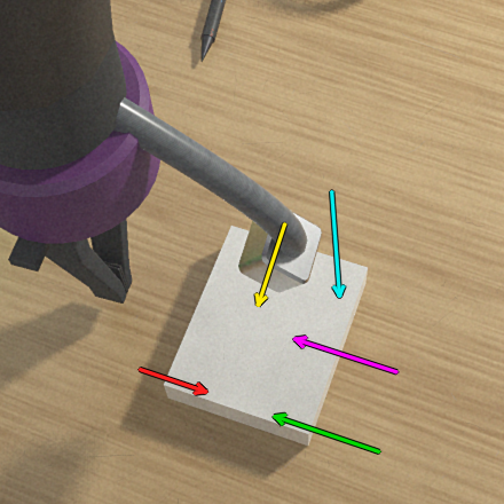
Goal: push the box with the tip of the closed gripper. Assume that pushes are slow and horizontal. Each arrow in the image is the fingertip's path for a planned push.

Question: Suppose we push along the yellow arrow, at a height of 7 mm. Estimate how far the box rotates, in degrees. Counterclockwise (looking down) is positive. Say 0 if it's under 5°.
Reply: 8
